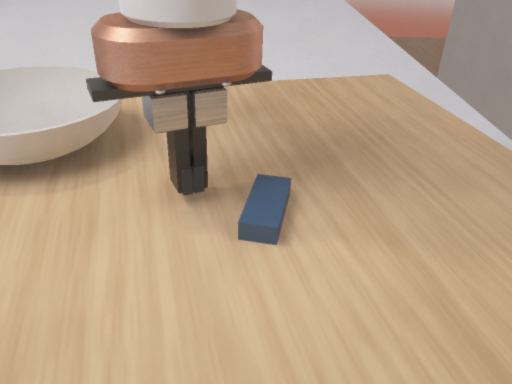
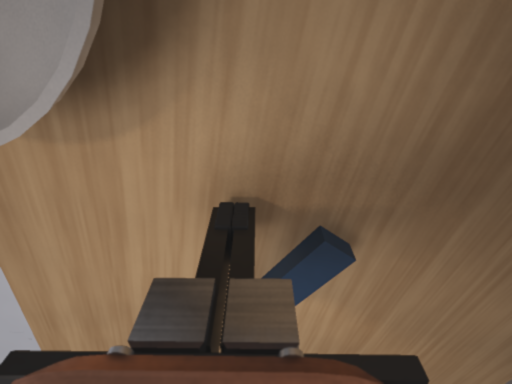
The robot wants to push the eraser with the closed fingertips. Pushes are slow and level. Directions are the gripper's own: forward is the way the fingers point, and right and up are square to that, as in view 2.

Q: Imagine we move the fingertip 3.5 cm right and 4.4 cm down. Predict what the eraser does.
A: It slides, and turns counterclockwise by about 35° (seen from above).

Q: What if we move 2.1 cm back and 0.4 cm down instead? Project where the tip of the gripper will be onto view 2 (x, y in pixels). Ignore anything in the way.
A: [231, 260]
